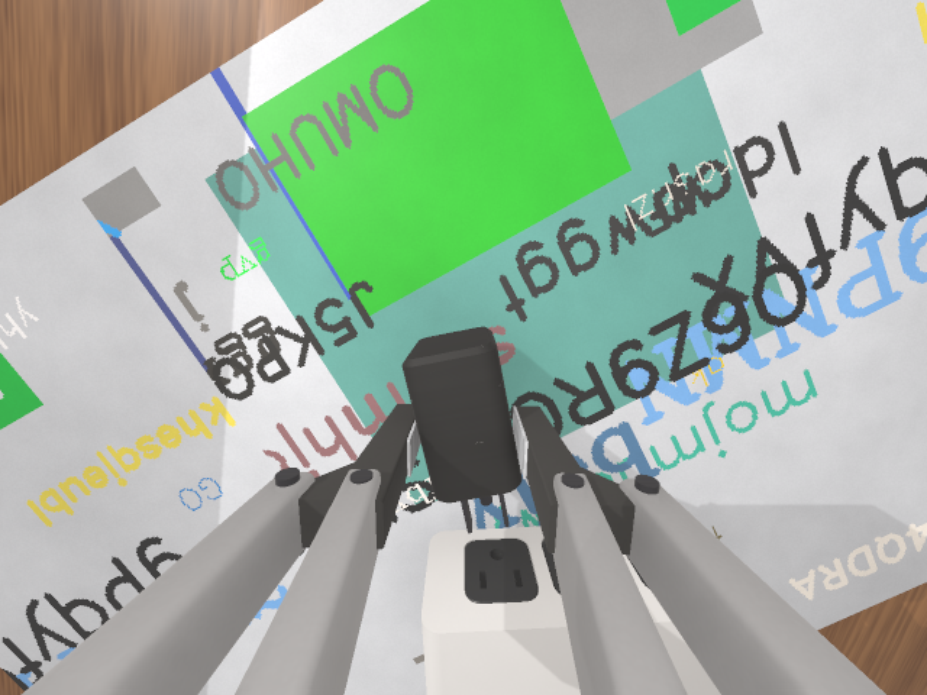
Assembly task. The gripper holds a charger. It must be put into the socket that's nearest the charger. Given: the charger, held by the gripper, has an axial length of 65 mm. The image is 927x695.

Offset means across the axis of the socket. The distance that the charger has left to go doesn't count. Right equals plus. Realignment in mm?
4 mm

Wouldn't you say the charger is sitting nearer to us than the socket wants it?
Yes

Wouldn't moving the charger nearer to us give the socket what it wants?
No

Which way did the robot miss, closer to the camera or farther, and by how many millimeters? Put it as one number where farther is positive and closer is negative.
-2 mm

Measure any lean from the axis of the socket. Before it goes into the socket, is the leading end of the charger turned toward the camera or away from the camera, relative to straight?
away

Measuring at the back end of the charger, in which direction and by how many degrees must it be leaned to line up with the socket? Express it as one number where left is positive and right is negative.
-9.4°

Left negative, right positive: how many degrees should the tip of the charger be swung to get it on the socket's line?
-9.4°

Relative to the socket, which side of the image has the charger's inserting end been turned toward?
Right
